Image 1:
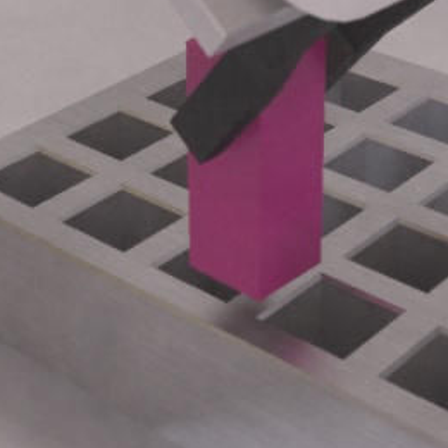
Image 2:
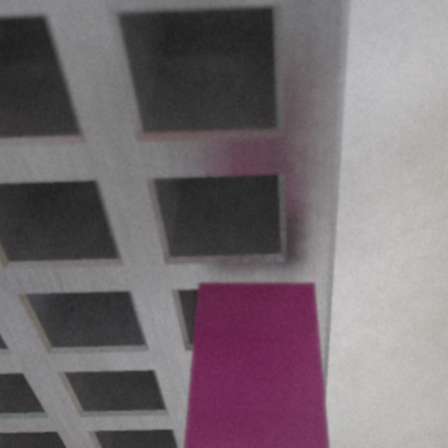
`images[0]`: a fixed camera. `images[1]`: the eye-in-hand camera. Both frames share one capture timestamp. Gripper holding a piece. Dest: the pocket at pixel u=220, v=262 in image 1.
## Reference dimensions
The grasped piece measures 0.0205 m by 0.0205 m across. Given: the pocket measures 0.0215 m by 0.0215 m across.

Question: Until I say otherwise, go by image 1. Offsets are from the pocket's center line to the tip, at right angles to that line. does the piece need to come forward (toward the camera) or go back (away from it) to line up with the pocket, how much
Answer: back, 14.1 mm
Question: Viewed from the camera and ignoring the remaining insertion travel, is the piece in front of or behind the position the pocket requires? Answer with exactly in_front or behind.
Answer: in_front
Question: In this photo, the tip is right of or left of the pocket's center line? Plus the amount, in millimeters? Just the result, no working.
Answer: right, 7.8 mm
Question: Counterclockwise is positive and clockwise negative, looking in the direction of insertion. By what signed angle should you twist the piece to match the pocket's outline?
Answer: +3°
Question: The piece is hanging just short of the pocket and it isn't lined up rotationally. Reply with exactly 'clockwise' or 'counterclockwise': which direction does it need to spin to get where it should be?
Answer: counterclockwise
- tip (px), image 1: x=255, y=266
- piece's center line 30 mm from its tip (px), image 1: x=255, y=145
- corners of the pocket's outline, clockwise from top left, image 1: x=155, y=265, x=215, y=227, x=285, y=259, x=226, y=299
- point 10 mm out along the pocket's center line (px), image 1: x=220, y=224
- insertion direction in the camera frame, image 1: [0.02, 0.93, 0.38]
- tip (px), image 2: x=256, y=313
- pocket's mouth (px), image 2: x=233, y=320
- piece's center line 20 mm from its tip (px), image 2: x=256, y=422
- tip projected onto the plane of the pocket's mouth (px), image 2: x=256, y=277
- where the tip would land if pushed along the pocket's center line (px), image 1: x=255, y=296
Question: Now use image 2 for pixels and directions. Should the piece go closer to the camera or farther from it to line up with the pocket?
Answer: Farther
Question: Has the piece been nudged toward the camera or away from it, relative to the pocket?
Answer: Toward it
